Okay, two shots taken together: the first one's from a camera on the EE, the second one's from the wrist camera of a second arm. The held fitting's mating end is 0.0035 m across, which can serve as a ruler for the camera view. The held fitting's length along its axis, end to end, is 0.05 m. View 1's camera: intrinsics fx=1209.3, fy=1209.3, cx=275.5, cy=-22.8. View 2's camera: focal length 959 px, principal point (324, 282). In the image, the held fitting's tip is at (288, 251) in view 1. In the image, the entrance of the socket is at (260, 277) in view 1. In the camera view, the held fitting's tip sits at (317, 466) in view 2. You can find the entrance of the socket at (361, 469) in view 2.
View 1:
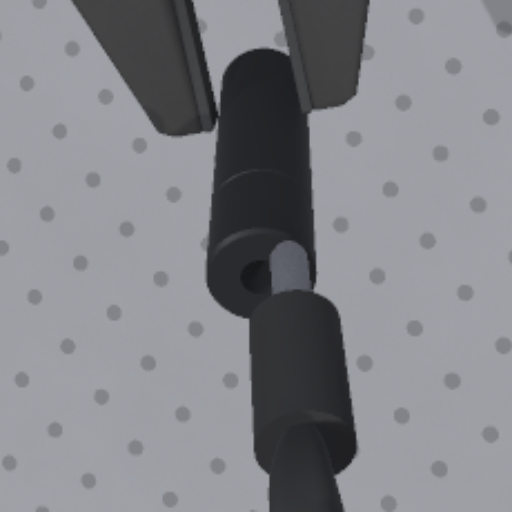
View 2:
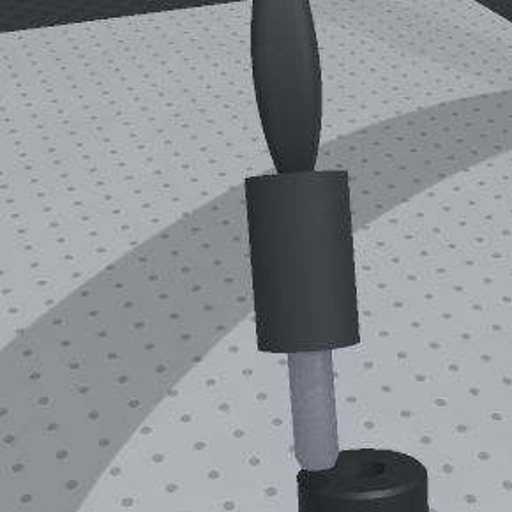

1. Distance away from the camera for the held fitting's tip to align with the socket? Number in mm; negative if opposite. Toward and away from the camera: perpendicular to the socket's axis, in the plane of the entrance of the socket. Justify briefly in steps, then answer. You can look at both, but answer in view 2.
View 2: tip at (317, 466), socket at (361, 469)
View 1: tip at (288, 251), socket at (260, 277)
Let g be the gap along the axis, d the offset away from view 2's camera, and s the offset to the right in view 2
s ≈ -3.6 mm
In view 2 it looks 0.4 mm out along the axis: 0.94 g + 0.35 d + 0.01 s = 0.4
In view 1 it looks -2.4 mm out along the axis: 0.59 g + 0.78 d + 0.2 s = -2.4
Solving: g = 1.8 mm, d = -3.5 mm
Final answer: 3.5

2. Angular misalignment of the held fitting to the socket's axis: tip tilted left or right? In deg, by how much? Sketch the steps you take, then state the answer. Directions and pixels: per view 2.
Tip at (317, 466)
30 mm back along its center line: (289, 85)
If it were straight, that would be at (298, 81)
The difference has a component of 10.2 px left
At about 13.16 px/mm, that's 10.2 / 13.16 = 0.8 mm
Its back end leans asin(0.8 / 30) = 2° that way, so its tip points right
Final answer: 2° right

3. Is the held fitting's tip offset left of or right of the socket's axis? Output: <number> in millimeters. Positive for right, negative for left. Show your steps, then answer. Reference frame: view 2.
Tip at (317, 466), socket at (361, 469)
Gap along the axis ≈ 1.8 mm
Pushed straight in, it lands at (318, 487)
Its miss has a component of 43.6 px left
Scale that way ≈ 12.24 px/mm
Offset = 43.6 / 12.24 = 3.6 mm
Final answer: -3.6

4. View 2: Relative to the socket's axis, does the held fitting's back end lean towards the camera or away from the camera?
away
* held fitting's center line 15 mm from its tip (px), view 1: (298, 370)
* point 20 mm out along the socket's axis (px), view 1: (258, 425)
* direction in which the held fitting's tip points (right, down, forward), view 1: [-0.05, -0.47, 0.88]
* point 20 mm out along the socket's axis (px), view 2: (351, 231)
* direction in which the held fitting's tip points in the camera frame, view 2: [0.07, 1.00, 0.07]
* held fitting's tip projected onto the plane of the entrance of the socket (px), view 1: (288, 240)
